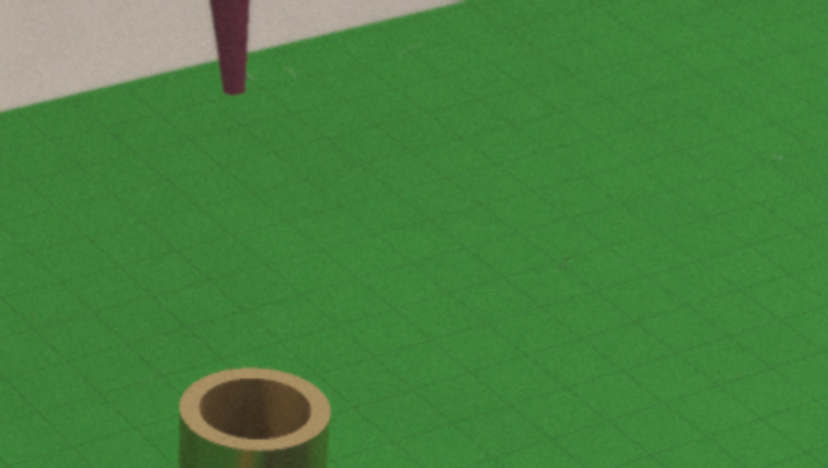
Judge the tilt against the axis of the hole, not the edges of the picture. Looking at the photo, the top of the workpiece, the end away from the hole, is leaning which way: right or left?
left
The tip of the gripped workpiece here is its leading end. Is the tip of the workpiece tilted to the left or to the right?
The tip is tilted to the right.
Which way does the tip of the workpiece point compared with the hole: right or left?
Right
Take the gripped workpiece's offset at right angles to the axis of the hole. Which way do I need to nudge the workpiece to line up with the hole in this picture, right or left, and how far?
Right, 3.1 mm
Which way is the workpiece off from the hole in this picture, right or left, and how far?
Left, 3.1 mm
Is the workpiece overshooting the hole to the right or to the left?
left
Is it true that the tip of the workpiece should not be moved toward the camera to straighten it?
Yes
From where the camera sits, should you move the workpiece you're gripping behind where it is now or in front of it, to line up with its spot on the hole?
In front
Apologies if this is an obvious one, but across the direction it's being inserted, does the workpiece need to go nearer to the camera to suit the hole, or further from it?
nearer
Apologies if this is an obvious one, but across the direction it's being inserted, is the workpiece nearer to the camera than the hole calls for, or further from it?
further
